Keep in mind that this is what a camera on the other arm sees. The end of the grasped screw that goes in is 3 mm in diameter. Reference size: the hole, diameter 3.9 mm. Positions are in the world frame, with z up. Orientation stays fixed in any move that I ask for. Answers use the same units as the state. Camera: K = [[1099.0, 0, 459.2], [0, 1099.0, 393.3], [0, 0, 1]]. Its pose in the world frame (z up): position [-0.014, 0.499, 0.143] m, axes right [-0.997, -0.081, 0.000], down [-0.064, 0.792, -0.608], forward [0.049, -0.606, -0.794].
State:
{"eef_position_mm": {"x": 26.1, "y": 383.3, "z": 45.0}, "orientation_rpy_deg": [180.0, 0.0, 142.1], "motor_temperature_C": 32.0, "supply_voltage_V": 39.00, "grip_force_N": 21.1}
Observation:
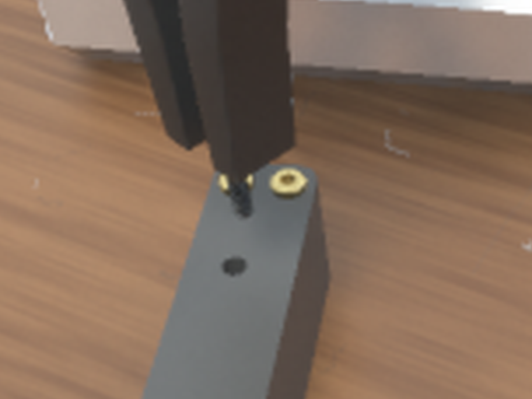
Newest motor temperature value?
32.0 C

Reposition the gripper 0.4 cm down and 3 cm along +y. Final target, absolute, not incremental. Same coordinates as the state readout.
{"x": 26.1, "y": 413.3, "z": 41.0}

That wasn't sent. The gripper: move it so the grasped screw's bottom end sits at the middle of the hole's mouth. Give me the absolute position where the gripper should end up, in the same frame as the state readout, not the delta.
{"x": 28.5, "y": 385.5, "z": 35.9}
